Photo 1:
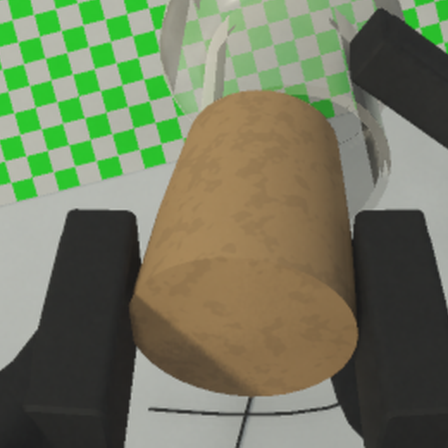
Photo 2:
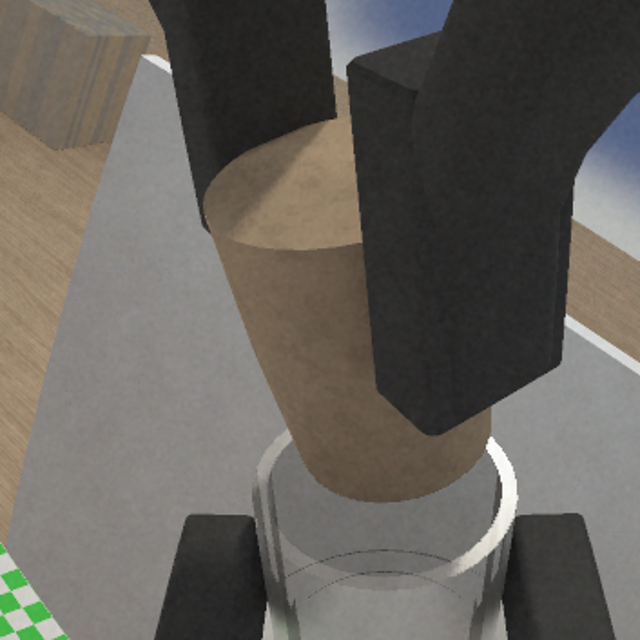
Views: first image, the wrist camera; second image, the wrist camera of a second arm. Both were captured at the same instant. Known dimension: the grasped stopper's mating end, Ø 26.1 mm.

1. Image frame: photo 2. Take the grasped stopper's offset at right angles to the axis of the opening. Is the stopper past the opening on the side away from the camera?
Yes
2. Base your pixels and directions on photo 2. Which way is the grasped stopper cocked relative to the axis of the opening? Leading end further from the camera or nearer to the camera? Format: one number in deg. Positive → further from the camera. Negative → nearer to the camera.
1
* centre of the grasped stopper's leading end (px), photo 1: (262, 151)
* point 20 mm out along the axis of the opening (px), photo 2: (384, 345)
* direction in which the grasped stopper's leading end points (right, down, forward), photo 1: [0.11, -0.52, 0.85]
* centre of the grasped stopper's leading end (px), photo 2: (395, 430)
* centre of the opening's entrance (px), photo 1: (293, 170)
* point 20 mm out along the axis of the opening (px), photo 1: (299, 252)
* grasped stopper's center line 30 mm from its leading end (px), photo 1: (244, 307)
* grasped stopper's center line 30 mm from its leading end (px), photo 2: (350, 210)
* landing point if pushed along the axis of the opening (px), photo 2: (394, 444)
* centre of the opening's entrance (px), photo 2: (384, 484)
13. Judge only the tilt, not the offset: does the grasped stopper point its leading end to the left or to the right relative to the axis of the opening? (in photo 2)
right
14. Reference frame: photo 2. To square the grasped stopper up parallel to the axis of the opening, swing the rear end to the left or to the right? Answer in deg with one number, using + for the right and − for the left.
9
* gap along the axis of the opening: 2.2 mm
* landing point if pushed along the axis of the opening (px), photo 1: (262, 144)
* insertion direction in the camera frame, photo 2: [0.00, 0.82, 0.58]
